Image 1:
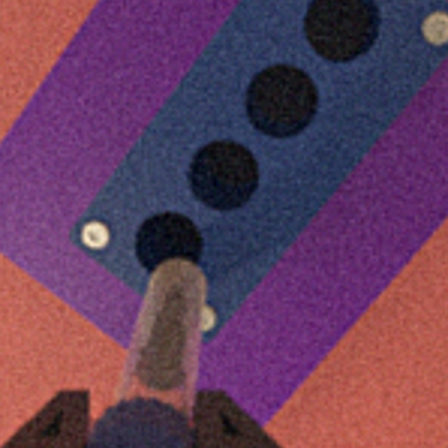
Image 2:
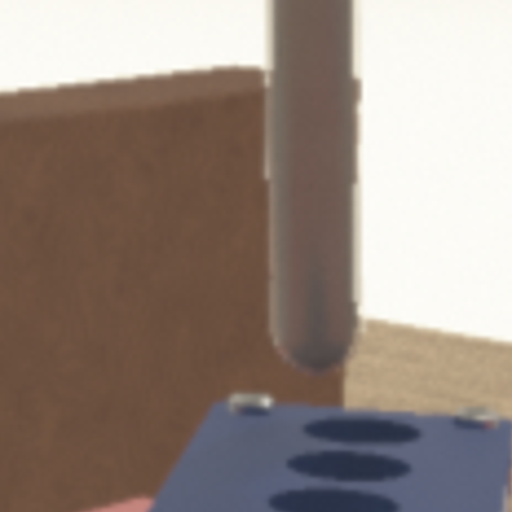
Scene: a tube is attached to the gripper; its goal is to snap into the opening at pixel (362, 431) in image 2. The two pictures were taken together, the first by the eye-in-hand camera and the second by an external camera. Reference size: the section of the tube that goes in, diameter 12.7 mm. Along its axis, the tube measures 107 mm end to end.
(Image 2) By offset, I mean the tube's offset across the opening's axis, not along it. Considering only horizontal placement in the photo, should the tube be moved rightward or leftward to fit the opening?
It should be moved rightward.

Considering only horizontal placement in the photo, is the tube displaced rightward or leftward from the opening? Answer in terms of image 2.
It's displaced leftward.

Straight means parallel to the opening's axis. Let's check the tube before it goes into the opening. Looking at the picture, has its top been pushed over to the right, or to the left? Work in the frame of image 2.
Left

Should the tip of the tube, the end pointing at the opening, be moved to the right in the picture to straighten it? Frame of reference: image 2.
No

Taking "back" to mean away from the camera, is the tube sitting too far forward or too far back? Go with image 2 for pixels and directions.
too far back

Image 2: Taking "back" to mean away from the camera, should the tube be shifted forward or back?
forward
